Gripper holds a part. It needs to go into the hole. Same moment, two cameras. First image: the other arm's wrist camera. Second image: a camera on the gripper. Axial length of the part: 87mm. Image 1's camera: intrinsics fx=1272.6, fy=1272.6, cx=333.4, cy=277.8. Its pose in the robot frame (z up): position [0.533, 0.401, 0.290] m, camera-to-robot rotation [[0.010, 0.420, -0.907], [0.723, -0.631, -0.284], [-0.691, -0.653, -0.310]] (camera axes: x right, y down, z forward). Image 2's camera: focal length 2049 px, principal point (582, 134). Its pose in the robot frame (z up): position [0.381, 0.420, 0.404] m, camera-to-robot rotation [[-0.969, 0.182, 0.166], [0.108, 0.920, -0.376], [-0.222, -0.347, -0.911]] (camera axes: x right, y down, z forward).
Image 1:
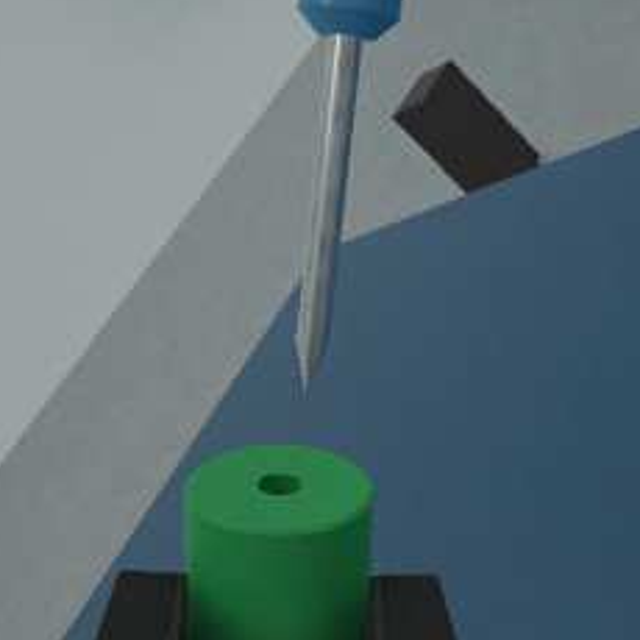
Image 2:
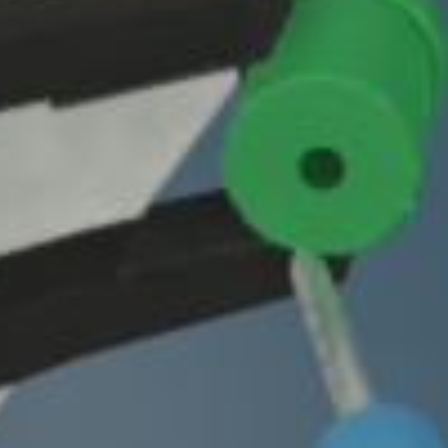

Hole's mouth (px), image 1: (279, 484)
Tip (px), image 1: (307, 390)
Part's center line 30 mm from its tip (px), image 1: (344, 51)
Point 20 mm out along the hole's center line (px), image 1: (282, 279)
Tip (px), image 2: (299, 248)
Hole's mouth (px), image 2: (321, 168)
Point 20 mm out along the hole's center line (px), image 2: (299, 270)
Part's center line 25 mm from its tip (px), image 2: (354, 400)
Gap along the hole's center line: 10.2 mm
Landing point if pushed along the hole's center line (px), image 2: (310, 197)
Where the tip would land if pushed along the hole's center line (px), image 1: (305, 493)
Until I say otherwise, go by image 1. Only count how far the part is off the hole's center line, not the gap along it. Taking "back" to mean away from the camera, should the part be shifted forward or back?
back
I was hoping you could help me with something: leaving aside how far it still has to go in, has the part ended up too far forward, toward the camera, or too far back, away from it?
forward
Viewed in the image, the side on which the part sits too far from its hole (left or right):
Right
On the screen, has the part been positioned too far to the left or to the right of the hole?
It has been positioned too far to the right.
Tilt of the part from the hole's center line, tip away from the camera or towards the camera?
Towards
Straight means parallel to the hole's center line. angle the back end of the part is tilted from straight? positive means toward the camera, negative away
-14°
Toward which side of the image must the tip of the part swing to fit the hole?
Right
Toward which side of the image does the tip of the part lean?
Left
